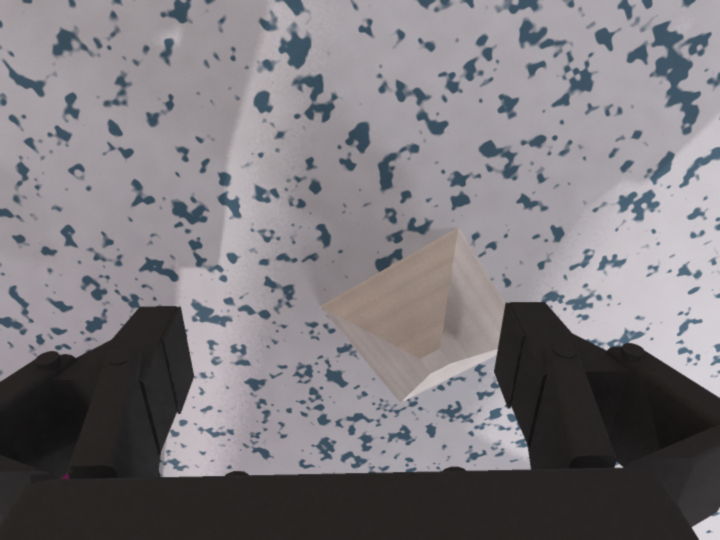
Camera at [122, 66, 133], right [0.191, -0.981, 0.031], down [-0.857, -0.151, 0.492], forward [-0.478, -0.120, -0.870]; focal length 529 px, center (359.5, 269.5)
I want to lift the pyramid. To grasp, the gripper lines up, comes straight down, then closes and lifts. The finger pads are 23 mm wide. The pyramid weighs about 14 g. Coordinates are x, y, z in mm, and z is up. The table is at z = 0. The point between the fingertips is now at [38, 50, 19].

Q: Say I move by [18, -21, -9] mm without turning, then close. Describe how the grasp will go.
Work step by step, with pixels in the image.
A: Open fingertips: [280, 279] and [585, 276]
Their height above the table: 10 mm
Way in: clear.
The fingers overlap it by 4 mm from their tips.
They meet a corner or a slope.
That's too steep for friction to hold.
Answer: It slips out as the fingers close.

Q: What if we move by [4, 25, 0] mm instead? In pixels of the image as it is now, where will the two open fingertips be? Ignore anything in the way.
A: [90, 317] and [414, 313]

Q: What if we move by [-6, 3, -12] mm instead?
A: [188, 332] and [474, 328]
